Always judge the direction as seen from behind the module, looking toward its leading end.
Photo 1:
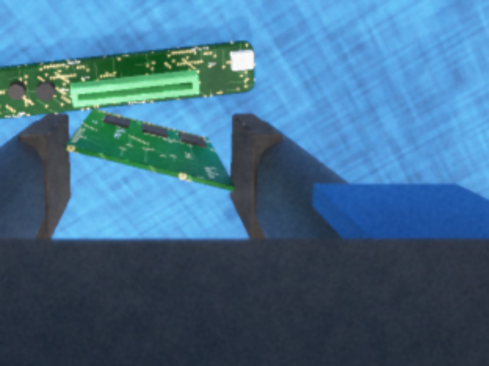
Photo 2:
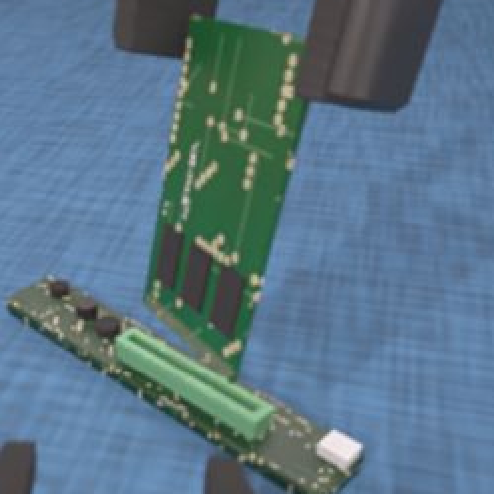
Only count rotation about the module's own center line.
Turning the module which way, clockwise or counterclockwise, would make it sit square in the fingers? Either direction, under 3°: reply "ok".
counterclockwise
